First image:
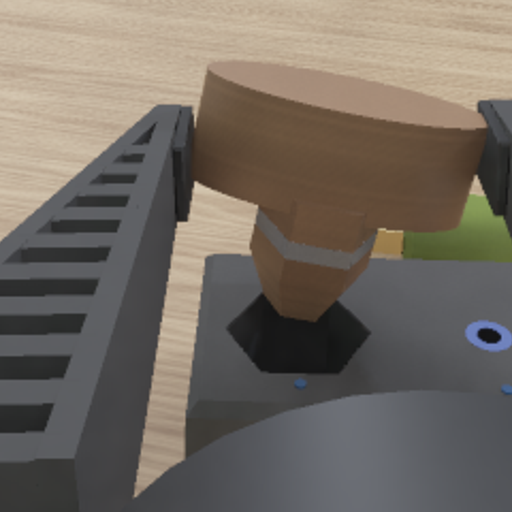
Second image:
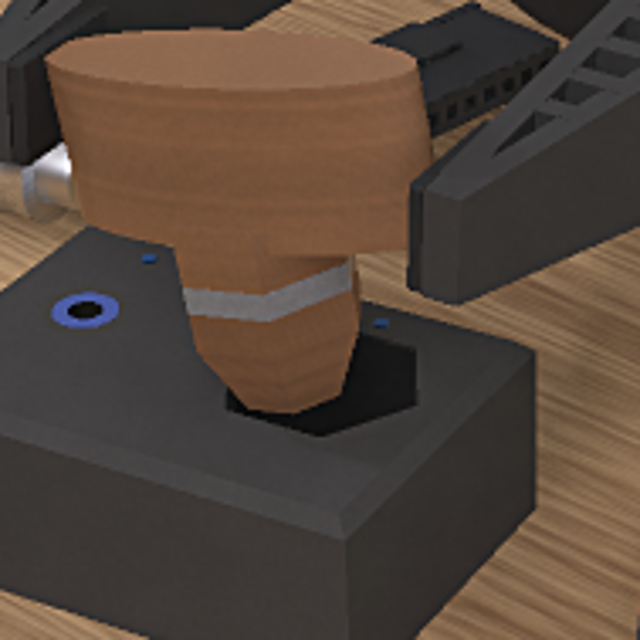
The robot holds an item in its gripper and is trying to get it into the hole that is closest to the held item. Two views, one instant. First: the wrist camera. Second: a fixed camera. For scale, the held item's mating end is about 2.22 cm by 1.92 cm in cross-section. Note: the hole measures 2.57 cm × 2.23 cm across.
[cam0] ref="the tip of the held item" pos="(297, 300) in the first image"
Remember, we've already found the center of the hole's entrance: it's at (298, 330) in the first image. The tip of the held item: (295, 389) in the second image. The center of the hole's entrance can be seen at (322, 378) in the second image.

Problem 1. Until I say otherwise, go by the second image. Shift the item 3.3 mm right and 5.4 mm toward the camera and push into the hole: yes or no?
No. That move goes the wrong way. Tilt the item's top 8.2° right and 5.8° toward the camera, pivoting on its leading end. Shift the item 3.3 mm right and 5.4 mm away from the camera. Then push it straight in.
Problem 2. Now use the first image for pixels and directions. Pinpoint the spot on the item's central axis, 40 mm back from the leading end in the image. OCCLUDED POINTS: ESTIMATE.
(347, 108)
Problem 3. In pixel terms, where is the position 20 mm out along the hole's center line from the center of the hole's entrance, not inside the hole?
(303, 233)
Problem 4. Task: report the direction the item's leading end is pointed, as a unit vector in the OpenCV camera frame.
[-0.21, 0.93, 0.32]
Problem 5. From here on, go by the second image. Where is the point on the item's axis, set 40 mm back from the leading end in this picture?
(229, 80)
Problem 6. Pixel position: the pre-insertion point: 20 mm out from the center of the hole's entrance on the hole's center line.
(315, 234)
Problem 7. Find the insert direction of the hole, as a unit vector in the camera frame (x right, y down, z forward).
[0.00, 0.85, 0.52]
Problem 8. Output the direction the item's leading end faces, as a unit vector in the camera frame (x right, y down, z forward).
[0.15, 0.89, 0.44]
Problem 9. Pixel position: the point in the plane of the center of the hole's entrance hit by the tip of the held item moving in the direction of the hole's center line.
(295, 403)
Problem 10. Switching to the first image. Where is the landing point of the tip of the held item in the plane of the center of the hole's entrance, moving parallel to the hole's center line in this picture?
(296, 308)
